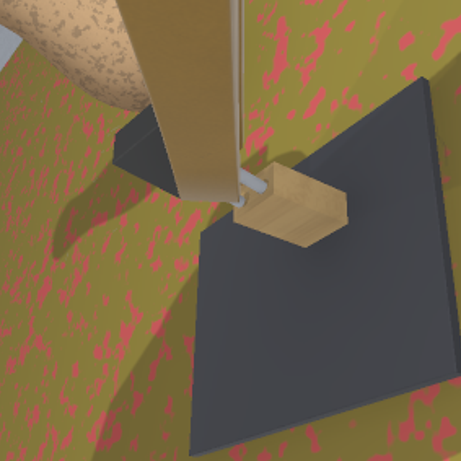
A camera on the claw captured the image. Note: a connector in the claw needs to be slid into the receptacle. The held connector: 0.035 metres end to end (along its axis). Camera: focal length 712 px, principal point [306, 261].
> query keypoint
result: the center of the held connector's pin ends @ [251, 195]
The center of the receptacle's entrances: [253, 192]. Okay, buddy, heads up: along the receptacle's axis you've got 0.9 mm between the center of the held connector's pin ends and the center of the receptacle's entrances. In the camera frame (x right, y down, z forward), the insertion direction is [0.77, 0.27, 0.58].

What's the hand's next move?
Swing the connector's tail end 7° toward the bottom of the picture and 5° further from the camera, pivoting on its tip. Twist it 6° clockwise, as seen from its tail end. Shift the connector 0.8 mm toward the top of the picture and 1.3 mm further from the camera. Then push it straight in.
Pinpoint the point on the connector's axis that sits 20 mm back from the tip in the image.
[189, 160]
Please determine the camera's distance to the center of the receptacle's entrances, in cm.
18.4 cm
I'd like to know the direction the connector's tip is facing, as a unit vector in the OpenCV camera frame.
[0.68, 0.35, 0.65]
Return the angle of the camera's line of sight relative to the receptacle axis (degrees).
60
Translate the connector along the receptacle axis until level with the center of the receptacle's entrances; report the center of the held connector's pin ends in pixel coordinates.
[254, 196]
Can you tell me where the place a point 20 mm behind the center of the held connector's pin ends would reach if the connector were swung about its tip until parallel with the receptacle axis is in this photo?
[183, 168]
